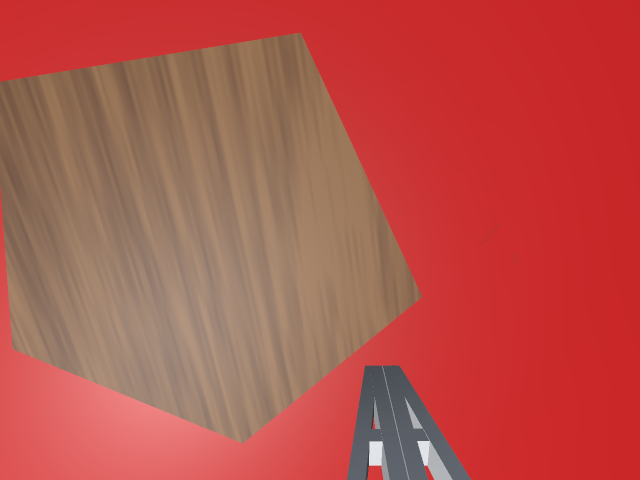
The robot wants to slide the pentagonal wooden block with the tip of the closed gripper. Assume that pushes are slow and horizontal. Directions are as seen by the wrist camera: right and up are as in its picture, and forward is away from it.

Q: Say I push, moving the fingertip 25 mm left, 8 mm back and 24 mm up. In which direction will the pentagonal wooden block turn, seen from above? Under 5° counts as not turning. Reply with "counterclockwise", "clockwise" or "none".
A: none
